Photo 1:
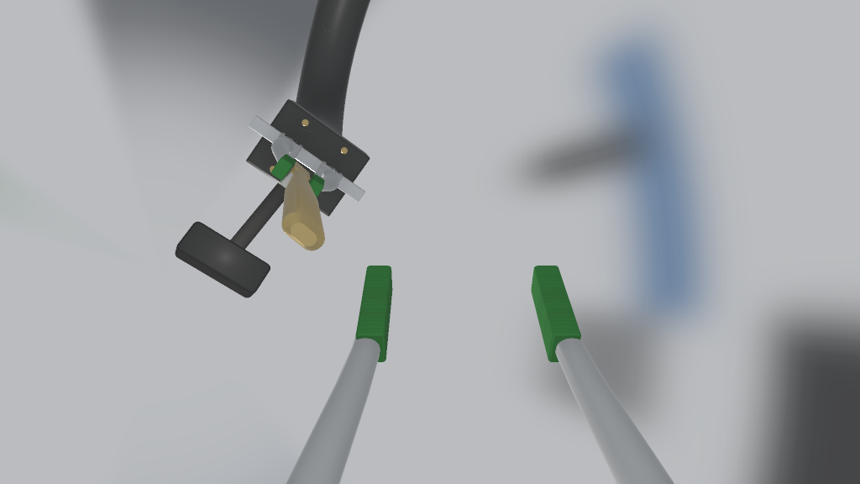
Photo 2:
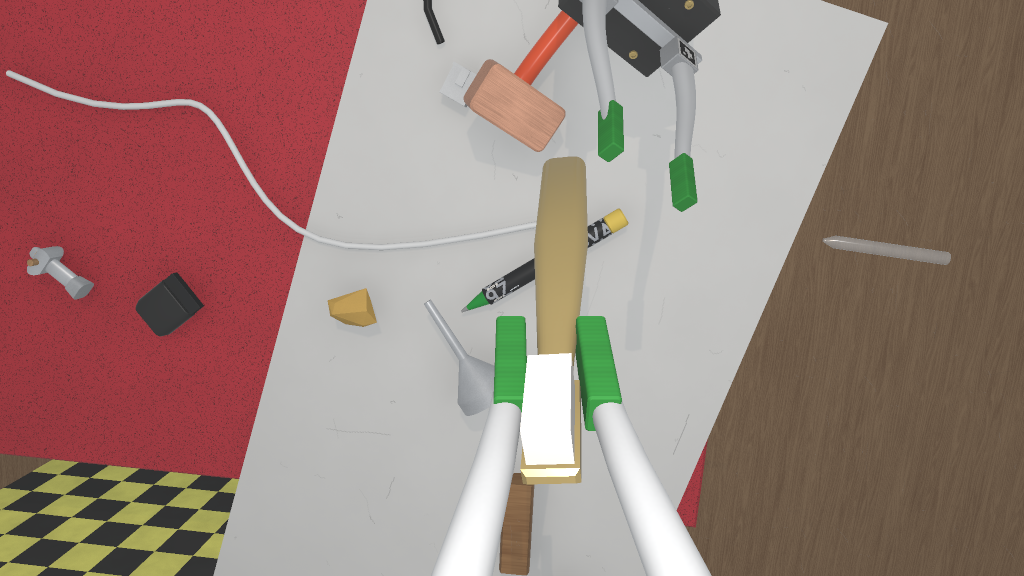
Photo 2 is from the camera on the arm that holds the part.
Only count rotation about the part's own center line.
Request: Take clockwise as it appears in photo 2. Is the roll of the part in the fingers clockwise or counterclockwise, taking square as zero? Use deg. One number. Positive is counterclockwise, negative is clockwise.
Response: +7.6
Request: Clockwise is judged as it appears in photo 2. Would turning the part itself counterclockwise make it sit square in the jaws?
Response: No
